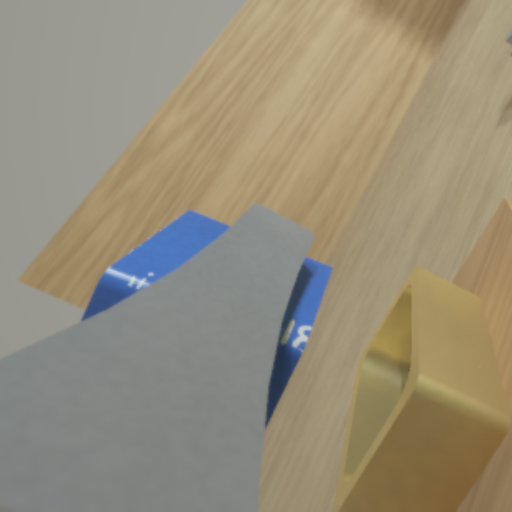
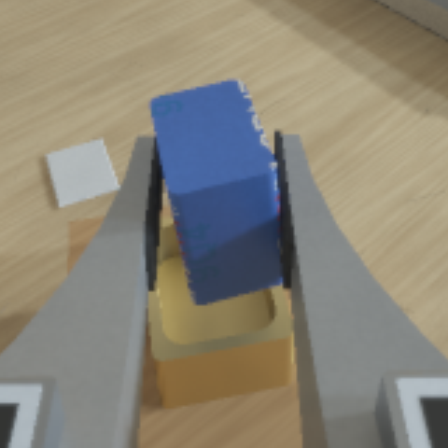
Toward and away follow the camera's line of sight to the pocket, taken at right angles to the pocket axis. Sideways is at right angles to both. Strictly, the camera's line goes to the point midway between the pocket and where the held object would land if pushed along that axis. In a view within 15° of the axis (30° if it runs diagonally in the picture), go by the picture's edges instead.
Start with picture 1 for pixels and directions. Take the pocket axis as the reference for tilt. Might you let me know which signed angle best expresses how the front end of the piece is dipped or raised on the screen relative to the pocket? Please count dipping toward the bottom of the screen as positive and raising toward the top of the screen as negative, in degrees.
-3°
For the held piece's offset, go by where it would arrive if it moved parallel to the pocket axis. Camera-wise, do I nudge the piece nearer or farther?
farther
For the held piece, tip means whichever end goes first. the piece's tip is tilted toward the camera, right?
yes
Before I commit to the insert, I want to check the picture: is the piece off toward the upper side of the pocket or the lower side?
It's off toward the lower side in the picture.
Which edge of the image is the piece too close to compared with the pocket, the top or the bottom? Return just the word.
bottom
